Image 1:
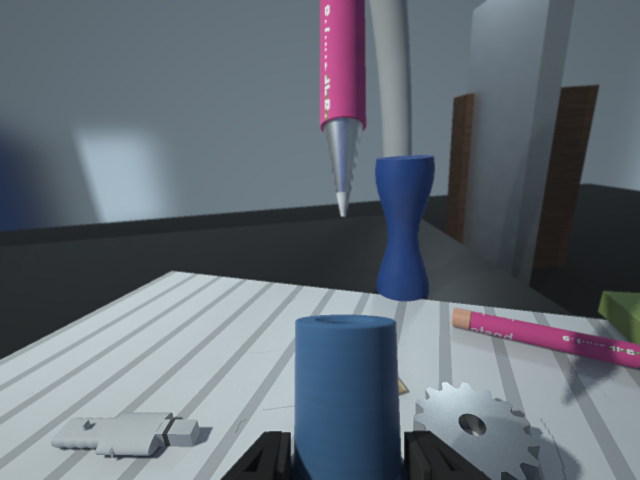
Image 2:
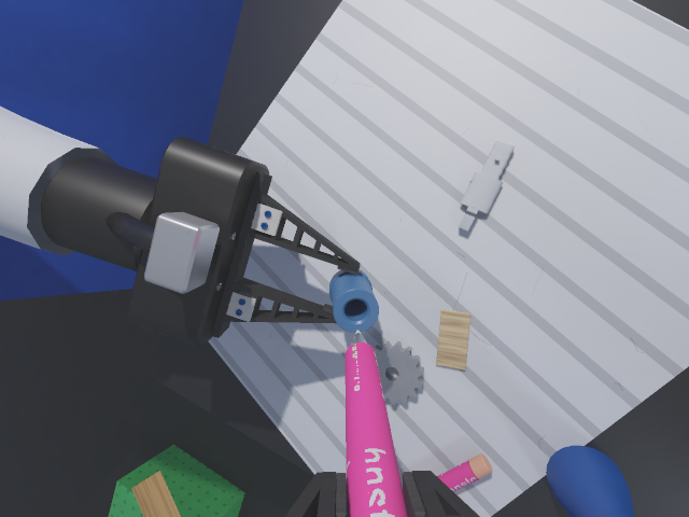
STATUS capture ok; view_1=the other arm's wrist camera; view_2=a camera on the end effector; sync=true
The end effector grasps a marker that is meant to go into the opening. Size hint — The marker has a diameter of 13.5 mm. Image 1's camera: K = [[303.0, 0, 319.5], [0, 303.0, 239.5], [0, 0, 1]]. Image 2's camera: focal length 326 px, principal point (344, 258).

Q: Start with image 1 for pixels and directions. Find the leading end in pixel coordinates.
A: (343, 216)
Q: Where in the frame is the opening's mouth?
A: (344, 319)
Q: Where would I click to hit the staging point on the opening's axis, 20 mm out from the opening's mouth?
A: (343, 248)
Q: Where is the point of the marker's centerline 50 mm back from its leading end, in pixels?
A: (342, 50)
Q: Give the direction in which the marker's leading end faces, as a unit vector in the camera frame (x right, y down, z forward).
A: [0.00, 1.00, -0.08]
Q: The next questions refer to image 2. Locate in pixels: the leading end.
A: (357, 331)
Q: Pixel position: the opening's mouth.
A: (356, 311)
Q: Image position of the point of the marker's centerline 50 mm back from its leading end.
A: (363, 388)
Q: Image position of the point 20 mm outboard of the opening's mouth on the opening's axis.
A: (359, 325)
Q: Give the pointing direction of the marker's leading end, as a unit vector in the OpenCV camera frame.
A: [0.00, -0.20, 0.98]
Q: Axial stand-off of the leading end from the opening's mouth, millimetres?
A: 29.2 mm
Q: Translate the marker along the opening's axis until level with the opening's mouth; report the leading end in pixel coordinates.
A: (352, 310)
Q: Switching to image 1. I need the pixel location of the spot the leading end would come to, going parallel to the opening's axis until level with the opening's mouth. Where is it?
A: (345, 320)
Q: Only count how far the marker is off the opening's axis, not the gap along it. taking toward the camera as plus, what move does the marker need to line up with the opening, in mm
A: -2.3 mm
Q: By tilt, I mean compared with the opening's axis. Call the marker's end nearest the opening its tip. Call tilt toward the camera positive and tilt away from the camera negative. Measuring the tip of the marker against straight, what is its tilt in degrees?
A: -4°
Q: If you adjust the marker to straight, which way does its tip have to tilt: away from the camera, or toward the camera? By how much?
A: Toward the camera, 4 degrees
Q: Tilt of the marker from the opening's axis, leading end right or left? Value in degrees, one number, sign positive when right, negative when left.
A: -1
